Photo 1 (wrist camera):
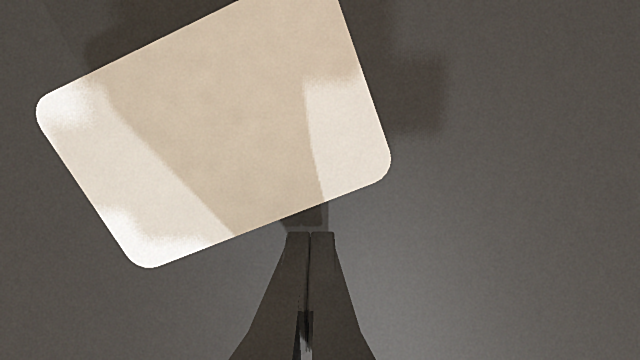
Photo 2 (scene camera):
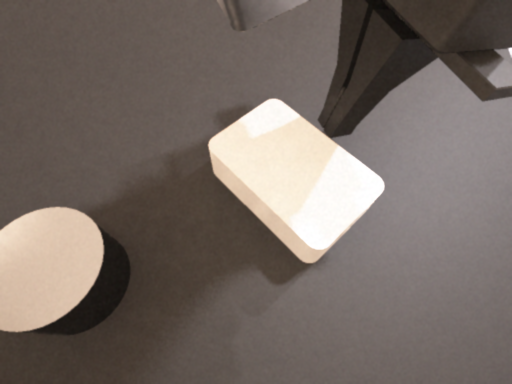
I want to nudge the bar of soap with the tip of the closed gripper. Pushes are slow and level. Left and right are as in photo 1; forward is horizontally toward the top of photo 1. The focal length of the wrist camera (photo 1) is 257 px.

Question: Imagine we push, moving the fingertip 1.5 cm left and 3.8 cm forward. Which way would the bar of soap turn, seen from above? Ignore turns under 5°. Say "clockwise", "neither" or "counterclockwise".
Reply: counterclockwise
